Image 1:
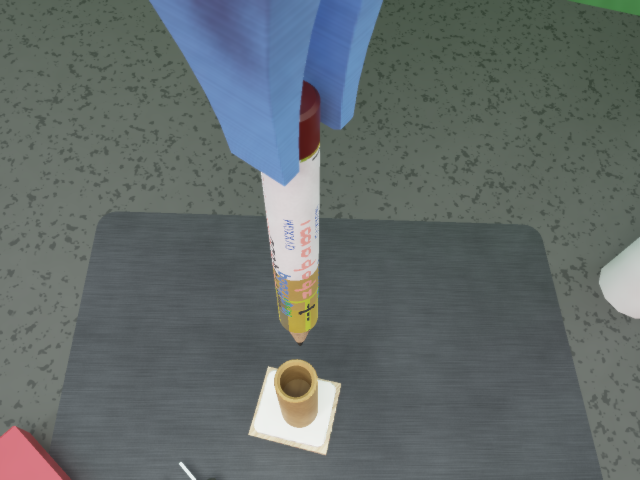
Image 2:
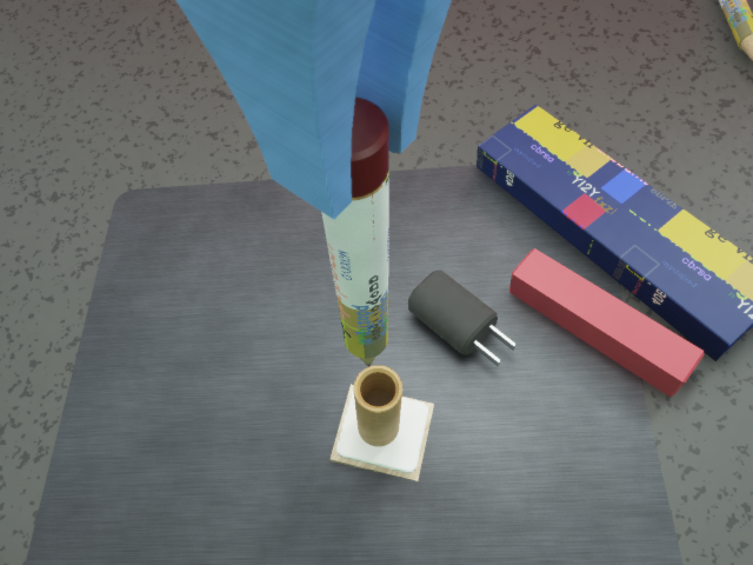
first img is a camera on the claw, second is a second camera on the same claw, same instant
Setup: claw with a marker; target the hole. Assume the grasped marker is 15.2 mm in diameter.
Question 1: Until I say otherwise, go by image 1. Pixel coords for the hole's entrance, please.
(295, 380)
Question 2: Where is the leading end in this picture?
(300, 344)
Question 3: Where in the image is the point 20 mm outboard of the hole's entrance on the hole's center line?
(294, 368)
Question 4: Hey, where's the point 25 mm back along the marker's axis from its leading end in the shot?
(298, 319)
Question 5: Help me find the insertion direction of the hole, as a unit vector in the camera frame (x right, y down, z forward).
[0.00, 0.51, 0.86]
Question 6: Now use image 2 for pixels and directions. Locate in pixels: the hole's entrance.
(378, 388)
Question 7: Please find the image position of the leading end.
(368, 364)
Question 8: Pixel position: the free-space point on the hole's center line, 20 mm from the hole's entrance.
(377, 371)
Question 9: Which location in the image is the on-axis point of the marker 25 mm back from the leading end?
(366, 341)
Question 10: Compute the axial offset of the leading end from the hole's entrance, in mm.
39.6 mm
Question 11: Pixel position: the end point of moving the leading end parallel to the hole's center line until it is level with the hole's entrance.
(370, 397)
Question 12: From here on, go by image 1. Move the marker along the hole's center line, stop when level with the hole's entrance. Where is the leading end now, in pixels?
(302, 371)
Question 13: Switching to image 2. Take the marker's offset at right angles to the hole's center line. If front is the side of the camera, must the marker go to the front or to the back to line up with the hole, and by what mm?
To the back, 4.3 mm.
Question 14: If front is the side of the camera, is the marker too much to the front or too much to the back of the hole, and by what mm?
Too much to the front, 4.3 mm.
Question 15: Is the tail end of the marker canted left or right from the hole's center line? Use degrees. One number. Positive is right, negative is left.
-1
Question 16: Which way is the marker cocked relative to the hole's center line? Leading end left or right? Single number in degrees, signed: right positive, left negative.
1
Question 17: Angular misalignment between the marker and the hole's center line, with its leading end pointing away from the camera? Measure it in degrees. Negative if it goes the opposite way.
3
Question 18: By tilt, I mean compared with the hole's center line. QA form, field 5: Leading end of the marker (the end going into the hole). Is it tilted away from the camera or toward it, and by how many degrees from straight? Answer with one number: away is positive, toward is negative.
3°
